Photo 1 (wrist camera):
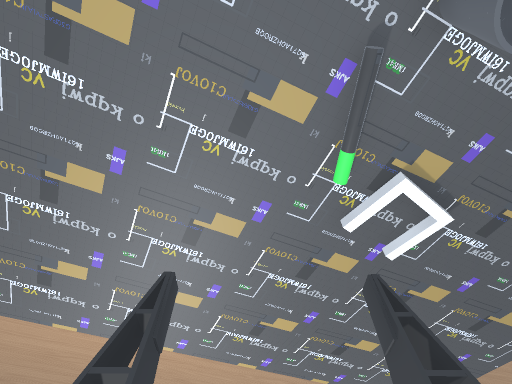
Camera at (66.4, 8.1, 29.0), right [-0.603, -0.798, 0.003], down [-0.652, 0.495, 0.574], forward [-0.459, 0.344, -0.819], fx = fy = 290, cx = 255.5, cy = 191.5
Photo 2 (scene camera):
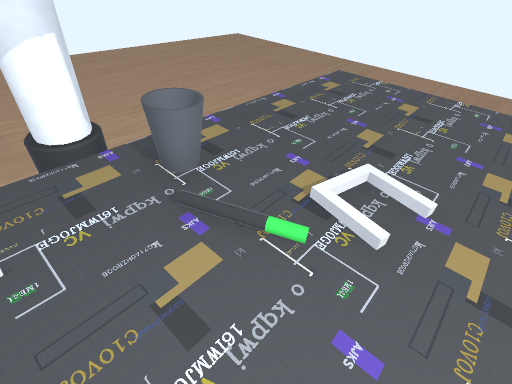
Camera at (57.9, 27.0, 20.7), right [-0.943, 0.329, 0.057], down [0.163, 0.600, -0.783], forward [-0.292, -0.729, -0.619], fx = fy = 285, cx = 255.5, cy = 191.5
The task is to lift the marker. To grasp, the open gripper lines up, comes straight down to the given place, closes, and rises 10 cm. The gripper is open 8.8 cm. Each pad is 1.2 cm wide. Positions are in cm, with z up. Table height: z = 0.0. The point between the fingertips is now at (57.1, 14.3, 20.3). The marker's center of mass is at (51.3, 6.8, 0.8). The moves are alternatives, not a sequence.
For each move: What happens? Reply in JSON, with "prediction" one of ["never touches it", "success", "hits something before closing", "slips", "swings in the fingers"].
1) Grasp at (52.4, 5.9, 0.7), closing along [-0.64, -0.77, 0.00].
{"prediction": "success"}
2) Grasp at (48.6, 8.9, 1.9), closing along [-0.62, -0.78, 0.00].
{"prediction": "never touches it"}
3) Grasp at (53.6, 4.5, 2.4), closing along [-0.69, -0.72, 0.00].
{"prediction": "never touches it"}
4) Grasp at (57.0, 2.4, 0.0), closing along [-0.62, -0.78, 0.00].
{"prediction": "hits something before closing"}
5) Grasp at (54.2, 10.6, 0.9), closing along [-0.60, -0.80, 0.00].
{"prediction": "hits something before closing"}
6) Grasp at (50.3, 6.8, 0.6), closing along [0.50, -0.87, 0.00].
{"prediction": "hits something before closing"}
